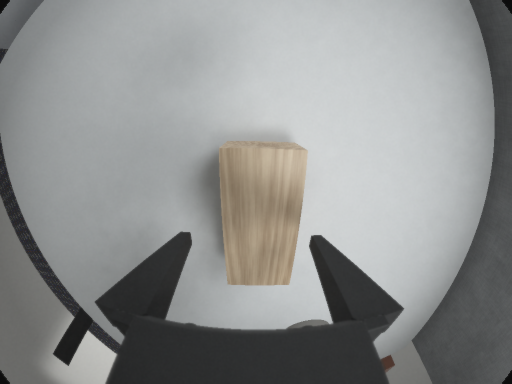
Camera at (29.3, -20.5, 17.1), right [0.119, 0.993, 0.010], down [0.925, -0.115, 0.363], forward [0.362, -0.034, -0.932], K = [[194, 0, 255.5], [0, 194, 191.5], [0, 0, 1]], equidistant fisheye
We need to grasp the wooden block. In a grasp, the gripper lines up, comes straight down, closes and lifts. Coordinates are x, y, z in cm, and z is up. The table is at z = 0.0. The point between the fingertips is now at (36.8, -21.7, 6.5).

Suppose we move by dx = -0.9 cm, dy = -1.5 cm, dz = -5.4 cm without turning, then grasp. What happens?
A finger hits the wooden block on the way in.

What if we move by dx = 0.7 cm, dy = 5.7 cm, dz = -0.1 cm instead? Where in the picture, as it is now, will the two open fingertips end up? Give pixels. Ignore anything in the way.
(276, 237) and (377, 233)

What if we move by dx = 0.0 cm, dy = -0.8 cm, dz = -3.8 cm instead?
(195, 213) and (290, 215)

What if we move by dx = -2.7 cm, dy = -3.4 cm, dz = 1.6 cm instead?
(125, 217) and (255, 224)

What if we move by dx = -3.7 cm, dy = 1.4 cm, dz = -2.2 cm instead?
(206, 173) and (321, 177)
